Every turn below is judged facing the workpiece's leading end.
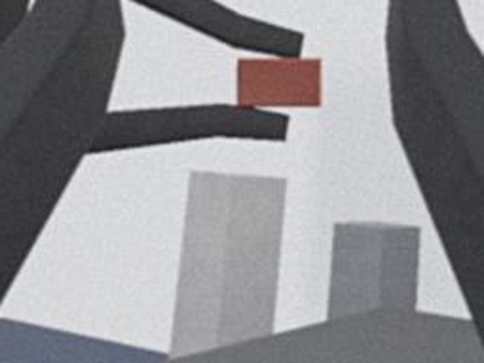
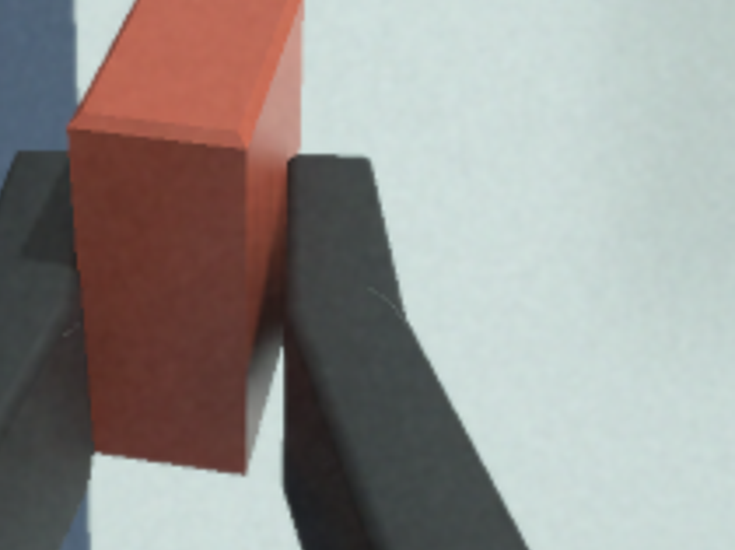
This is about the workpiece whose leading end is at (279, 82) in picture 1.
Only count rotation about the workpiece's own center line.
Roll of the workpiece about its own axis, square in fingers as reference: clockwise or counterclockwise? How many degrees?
counterclockwise, 10°
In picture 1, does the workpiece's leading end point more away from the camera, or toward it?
toward
